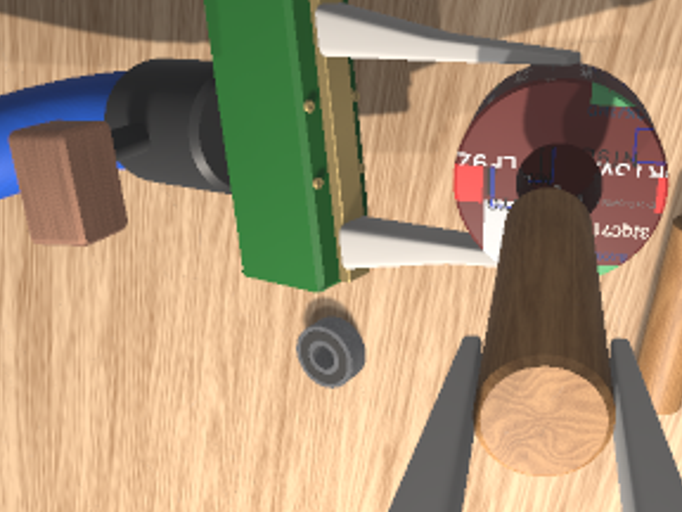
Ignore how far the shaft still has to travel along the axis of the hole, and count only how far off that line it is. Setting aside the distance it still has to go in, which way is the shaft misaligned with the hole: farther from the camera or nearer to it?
Farther
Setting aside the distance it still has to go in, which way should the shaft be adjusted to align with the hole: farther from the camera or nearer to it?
Nearer
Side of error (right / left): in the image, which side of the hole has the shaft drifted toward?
Left
